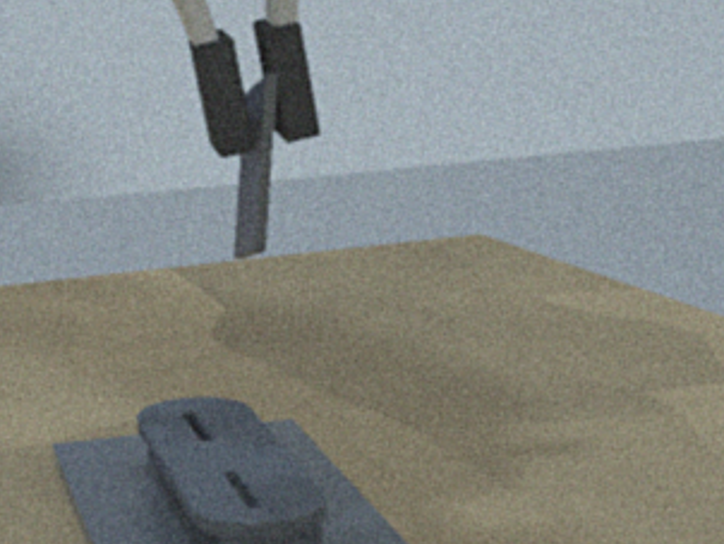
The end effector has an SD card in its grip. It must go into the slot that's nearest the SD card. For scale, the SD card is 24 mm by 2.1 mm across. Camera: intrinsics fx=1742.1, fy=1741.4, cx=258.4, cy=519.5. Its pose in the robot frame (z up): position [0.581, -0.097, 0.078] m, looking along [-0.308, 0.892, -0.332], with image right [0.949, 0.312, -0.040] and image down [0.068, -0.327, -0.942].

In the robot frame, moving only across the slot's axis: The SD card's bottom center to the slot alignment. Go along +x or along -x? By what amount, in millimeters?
-x, 2 mm
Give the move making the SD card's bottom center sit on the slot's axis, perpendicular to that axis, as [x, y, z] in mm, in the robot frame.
[-1.8, -4.9, 0.0]
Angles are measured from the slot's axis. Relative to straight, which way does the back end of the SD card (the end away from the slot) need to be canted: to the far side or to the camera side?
Camera side
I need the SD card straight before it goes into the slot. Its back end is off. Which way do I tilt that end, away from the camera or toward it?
Toward the camera.
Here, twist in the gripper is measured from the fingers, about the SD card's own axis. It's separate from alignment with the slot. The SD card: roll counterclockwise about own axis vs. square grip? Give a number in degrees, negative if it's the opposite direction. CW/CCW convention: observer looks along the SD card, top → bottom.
5
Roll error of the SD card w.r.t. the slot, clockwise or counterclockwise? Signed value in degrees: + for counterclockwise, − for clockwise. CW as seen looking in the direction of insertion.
-3
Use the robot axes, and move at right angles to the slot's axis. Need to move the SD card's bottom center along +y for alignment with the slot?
No
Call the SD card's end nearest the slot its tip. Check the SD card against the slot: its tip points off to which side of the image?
Left
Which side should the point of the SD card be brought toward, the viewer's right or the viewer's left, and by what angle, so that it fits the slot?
The viewer's right, 6°
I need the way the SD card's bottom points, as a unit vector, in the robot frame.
[-0.02, -0.27, -0.96]
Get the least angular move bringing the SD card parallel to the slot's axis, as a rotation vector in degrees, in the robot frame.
[16, -1, 0]
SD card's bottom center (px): (249, 255)
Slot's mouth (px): (241, 486)
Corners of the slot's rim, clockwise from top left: (222, 469), (235, 467), (262, 505), (249, 506)
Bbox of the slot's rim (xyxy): [222, 467, 262, 506]
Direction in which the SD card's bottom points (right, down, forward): [-0.07, 0.99, 0.08]
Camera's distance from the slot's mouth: 34.0 cm
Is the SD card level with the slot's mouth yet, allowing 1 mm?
No
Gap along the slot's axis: 45 mm
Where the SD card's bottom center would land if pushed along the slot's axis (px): (258, 479)
